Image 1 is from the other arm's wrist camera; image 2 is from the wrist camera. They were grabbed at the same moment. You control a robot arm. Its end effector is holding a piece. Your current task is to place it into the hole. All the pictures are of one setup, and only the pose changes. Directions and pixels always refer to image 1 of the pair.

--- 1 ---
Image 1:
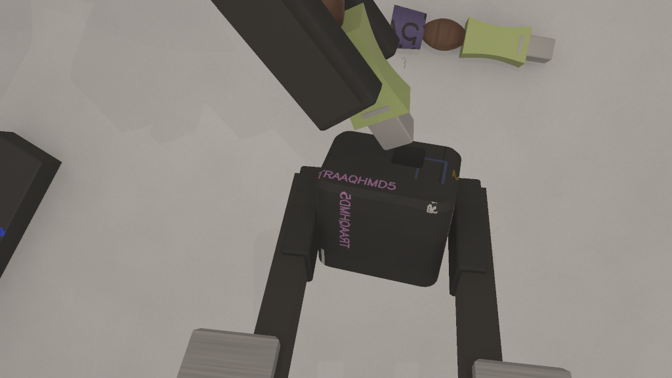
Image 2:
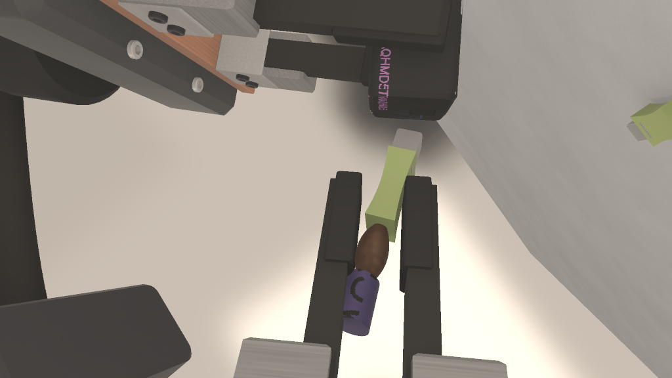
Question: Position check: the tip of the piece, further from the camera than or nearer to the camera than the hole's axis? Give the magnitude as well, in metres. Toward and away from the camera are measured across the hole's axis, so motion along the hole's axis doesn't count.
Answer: 0.003 m nearer
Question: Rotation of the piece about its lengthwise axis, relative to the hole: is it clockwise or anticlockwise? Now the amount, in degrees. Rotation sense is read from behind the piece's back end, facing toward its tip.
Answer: 6 degrees anticlockwise
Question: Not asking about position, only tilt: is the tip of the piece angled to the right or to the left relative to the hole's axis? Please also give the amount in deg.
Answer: 28 degrees right
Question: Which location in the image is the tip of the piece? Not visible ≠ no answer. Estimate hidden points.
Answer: (399, 135)

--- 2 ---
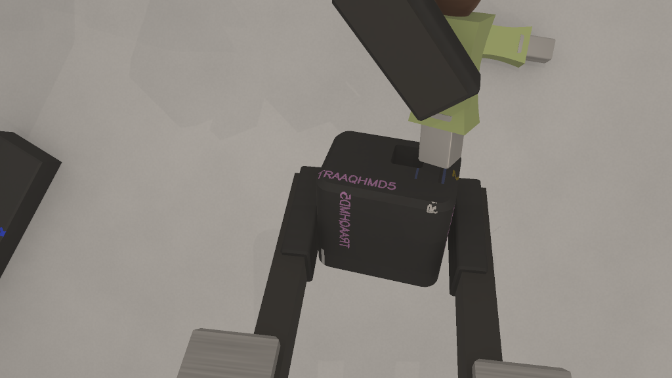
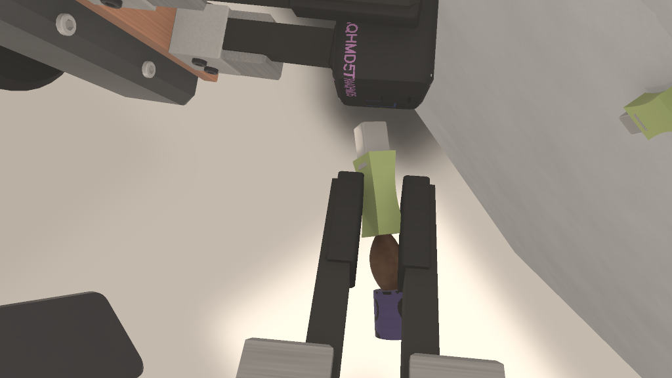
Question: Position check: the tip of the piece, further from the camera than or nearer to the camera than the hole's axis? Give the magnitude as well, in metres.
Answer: 0.006 m nearer
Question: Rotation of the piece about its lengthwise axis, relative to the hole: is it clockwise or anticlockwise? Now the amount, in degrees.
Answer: 21 degrees clockwise
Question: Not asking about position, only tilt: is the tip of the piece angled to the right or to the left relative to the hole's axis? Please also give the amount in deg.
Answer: 4 degrees right
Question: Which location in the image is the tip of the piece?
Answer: (439, 158)

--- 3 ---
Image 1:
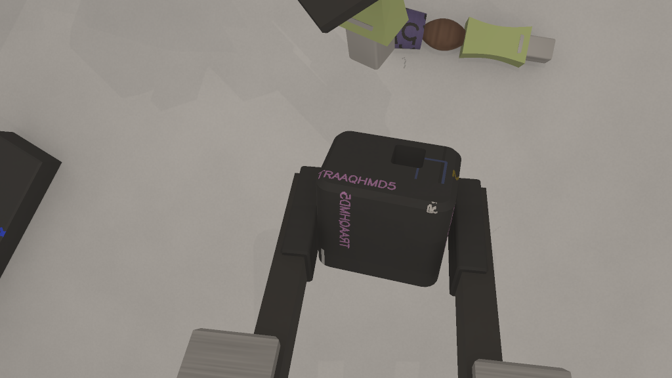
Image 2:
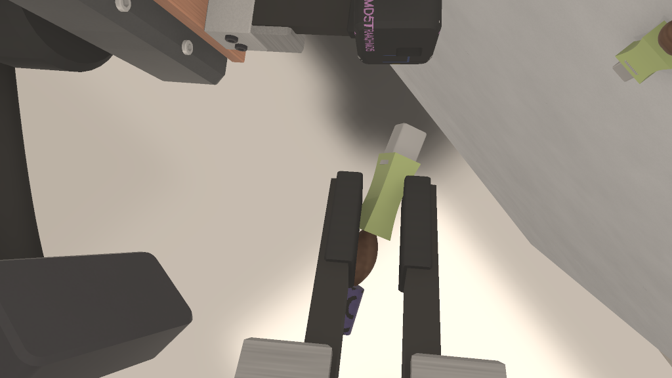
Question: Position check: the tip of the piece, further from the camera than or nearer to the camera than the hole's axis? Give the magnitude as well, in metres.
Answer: 0.002 m further
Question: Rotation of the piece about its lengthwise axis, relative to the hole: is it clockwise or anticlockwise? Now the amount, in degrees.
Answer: 21 degrees clockwise
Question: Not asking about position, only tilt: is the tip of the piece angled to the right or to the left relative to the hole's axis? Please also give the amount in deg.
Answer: 4 degrees right
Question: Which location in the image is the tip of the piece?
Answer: (372, 53)
